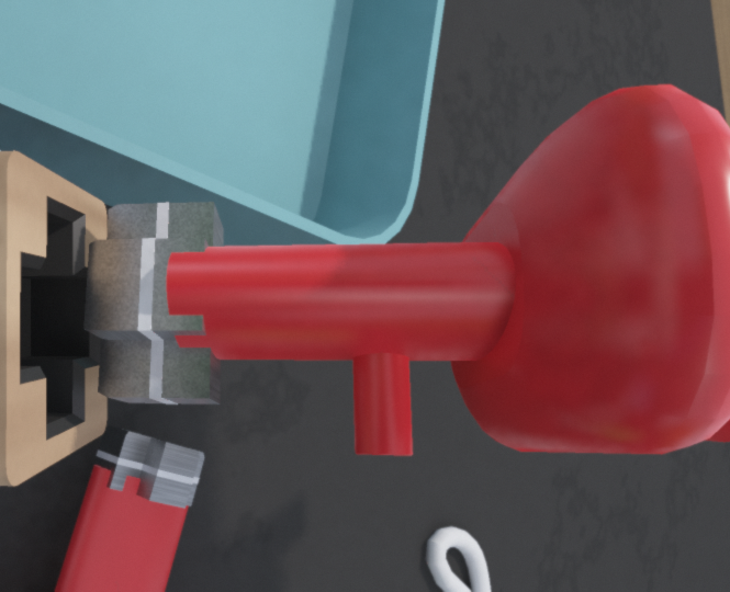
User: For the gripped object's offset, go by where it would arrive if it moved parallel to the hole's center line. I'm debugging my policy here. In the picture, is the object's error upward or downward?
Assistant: Upward
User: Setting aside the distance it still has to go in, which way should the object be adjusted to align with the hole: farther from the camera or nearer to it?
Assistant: Nearer
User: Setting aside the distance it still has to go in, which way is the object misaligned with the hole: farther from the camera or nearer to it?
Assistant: Farther
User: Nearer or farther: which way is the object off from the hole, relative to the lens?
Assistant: Farther
